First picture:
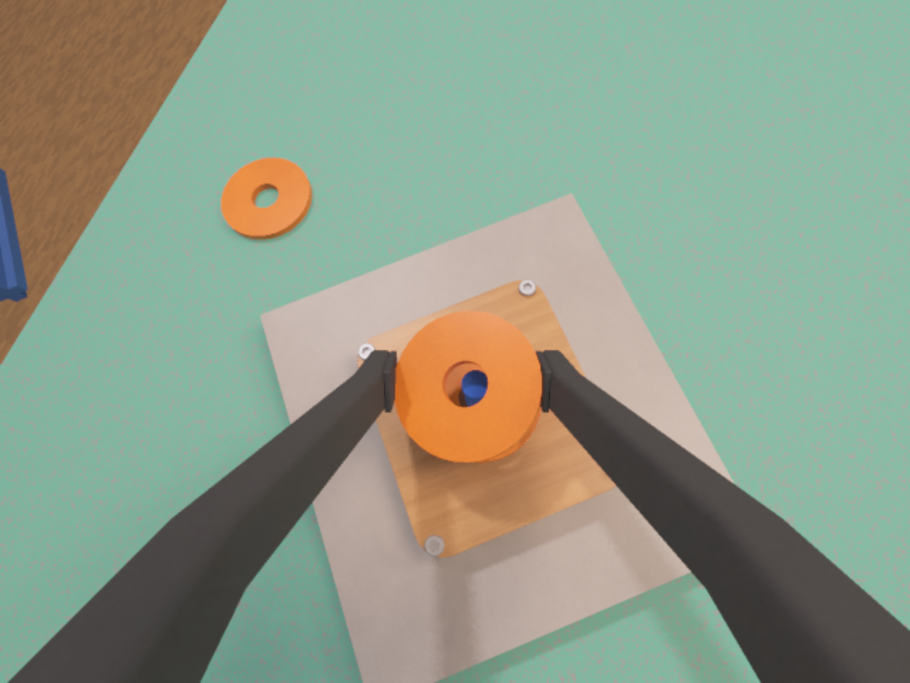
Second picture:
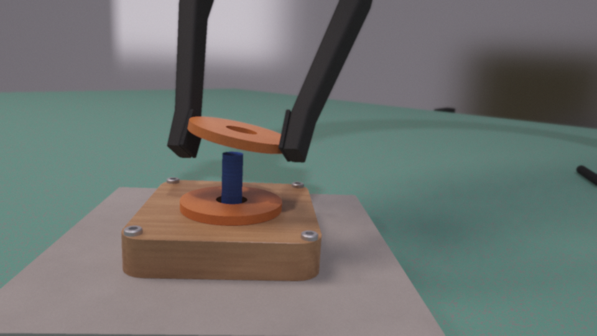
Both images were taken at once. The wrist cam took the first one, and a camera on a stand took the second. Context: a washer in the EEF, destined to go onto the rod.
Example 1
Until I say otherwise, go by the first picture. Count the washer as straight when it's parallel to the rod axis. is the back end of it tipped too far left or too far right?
left
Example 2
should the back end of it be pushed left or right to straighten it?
right
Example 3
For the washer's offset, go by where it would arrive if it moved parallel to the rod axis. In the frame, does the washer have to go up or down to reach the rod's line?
It has to go up in the frame.
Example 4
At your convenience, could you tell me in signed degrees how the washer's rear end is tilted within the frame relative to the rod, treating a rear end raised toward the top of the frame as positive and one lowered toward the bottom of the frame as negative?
-4°
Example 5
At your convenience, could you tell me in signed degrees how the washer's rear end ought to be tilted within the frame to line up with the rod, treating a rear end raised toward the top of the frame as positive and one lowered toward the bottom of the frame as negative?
+4°
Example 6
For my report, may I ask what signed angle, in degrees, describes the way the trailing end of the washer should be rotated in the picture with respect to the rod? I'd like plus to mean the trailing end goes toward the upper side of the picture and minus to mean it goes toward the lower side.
+4°
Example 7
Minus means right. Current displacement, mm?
2 mm
